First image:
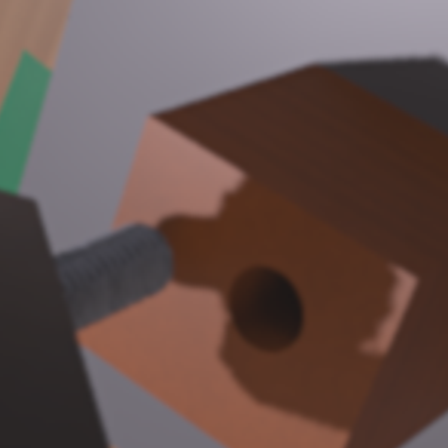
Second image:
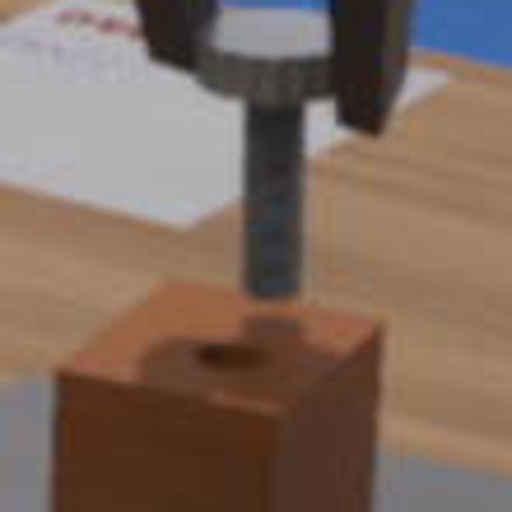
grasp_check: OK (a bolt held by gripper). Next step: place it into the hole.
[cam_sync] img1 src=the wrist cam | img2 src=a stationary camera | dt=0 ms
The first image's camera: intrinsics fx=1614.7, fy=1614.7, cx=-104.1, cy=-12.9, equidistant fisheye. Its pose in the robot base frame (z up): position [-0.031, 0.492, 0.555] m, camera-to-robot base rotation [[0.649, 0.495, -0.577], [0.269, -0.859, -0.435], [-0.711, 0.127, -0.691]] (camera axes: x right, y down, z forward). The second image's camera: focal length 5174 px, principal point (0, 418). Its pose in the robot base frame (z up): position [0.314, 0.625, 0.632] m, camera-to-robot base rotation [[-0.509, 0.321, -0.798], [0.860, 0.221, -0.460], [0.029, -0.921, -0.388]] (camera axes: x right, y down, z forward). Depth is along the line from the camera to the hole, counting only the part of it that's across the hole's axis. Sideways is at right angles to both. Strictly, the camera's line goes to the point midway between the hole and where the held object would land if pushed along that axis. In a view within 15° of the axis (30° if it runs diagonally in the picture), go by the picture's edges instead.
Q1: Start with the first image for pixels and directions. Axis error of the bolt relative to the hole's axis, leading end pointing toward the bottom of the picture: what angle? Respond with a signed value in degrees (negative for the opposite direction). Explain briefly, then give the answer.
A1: Leading end at (144, 257)
10 mm back along its center line: (61, 295)
If it were straight, that would be at (62, 291)
The difference has a component of 2.9 px toward the bottom of the picture
At about 13.69 px/mm, that's 2.9 / 13.69 = 0.2 mm
Its tail end leans asin(0.2 / 10) = 1° that way, so its leading end points toward the top of the picture
Final answer: -1
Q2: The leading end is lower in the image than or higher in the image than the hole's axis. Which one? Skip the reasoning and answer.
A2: Higher
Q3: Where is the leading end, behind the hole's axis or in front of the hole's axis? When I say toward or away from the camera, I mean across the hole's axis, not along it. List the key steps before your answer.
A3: The first image: leading end at (144, 257), hole at (265, 309)
The second image: leading end at (271, 292), hole at (230, 356)
Let g be the gap along the axis, d the offset away from the first image's camera, and s the offset downward in the first image
s ≈ -7.5 mm
In the first image it looks 6.5 mm out along the axis: 0.61 g + 0.79 d + 0.04 s = 6.5
In the second image it looks 6.0 mm out along the axis: 0.93 g + 0.33 d - 0.18 s = 6.0
Solving: g = 2.7 mm, d = 6.5 mm
Final answer: Behind
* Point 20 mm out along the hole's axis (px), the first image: (101, 392)
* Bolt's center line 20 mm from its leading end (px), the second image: (275, 83)
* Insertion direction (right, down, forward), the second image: [-0.03, 0.92, 0.39]
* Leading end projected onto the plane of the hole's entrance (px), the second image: (269, 319)
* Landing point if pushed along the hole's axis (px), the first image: (165, 248)
